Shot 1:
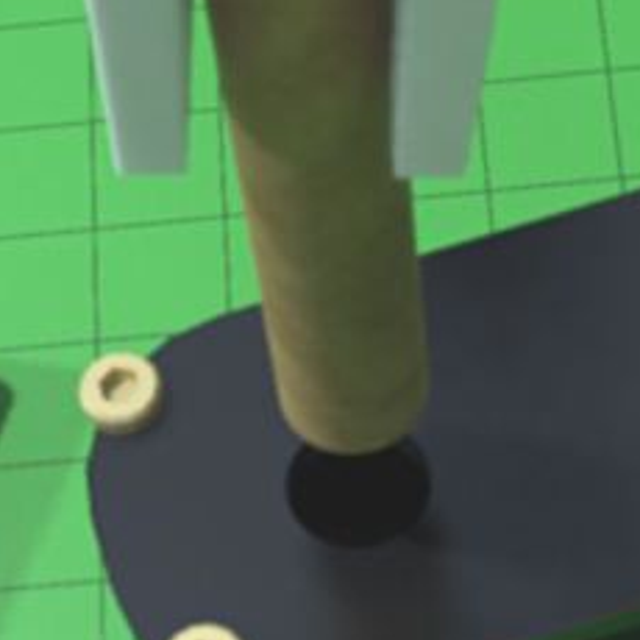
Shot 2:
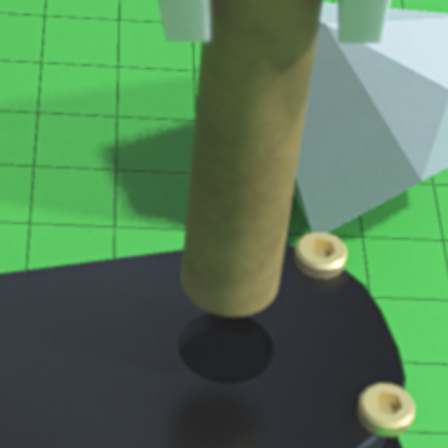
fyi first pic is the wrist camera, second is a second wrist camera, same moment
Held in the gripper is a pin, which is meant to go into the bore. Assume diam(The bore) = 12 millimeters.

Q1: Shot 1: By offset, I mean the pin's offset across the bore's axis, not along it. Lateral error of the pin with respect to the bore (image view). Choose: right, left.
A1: Right
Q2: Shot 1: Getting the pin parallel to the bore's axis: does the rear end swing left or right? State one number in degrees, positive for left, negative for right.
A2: 0
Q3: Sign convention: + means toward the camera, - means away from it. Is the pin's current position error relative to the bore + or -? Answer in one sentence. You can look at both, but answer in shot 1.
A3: The error is -.
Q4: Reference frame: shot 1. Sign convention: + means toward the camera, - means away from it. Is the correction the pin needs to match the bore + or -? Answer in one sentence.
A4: The correction is +.
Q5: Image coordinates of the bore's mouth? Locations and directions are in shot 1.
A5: (358, 483)
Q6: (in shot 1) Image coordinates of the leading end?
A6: (355, 397)
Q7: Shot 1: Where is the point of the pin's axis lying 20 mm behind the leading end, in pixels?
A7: (335, 249)
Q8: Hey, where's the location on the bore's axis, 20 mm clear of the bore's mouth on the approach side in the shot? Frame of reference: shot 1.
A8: (339, 352)
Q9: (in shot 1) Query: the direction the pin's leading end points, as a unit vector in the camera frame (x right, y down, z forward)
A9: [0.09, 0.39, 0.91]
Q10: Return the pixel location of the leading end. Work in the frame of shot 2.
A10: (228, 288)
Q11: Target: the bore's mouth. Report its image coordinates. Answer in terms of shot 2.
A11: (225, 346)
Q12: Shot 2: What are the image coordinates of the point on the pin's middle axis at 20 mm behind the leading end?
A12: (244, 161)
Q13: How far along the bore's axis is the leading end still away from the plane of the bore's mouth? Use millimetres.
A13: 12 mm
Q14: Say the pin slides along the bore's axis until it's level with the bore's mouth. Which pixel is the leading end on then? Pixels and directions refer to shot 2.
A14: (220, 353)
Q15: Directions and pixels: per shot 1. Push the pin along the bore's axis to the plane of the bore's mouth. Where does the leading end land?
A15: (365, 471)
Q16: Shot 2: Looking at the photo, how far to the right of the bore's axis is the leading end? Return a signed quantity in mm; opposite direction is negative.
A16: -1
